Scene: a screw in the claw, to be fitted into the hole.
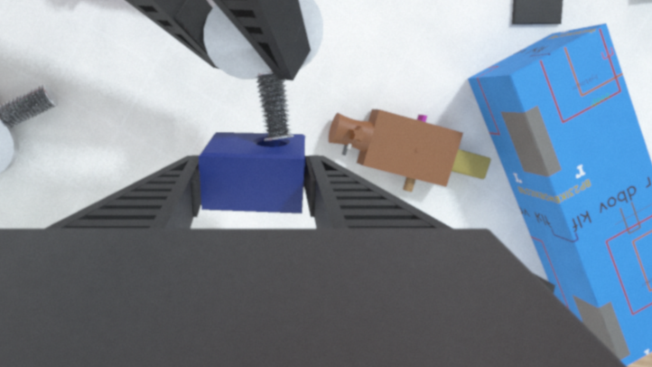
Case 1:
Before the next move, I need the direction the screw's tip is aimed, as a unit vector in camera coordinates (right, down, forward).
[0.14, 0.99, 0.08]
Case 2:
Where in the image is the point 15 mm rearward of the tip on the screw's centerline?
(272, 93)
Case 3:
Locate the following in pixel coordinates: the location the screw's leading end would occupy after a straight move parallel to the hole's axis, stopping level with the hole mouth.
(279, 143)
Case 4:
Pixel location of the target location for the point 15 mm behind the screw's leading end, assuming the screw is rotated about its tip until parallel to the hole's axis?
(279, 93)
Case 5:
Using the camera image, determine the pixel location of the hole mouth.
(271, 141)
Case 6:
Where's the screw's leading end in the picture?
(279, 139)
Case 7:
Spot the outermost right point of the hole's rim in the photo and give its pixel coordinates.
(287, 141)
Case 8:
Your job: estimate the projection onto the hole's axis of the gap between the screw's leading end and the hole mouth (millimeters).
1.6
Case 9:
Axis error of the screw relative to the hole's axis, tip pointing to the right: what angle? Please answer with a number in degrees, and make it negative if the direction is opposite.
8
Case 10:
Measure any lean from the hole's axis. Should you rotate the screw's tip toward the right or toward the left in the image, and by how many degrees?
Toward the left, 8°
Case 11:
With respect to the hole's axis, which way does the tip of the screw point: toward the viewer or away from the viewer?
toward
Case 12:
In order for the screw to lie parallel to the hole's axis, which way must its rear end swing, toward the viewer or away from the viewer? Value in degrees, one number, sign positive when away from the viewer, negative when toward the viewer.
-17
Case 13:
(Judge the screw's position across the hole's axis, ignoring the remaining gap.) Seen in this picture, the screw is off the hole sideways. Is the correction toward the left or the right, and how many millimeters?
Toward the left, 2.5 mm
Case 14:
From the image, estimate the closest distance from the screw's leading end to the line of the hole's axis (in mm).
3.6
